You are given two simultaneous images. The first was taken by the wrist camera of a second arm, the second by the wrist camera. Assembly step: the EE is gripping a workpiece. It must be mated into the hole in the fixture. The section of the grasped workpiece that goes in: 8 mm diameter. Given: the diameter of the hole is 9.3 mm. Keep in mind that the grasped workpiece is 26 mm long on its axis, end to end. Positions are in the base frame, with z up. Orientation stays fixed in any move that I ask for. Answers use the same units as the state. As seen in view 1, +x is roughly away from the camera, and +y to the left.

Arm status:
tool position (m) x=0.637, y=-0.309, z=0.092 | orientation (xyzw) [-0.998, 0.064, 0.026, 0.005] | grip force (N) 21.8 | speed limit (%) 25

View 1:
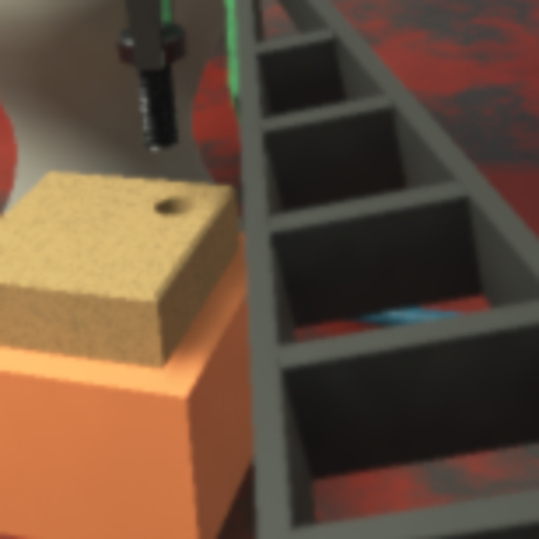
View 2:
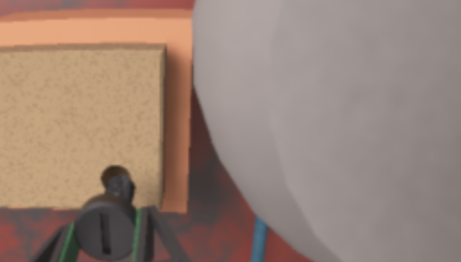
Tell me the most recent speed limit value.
25%
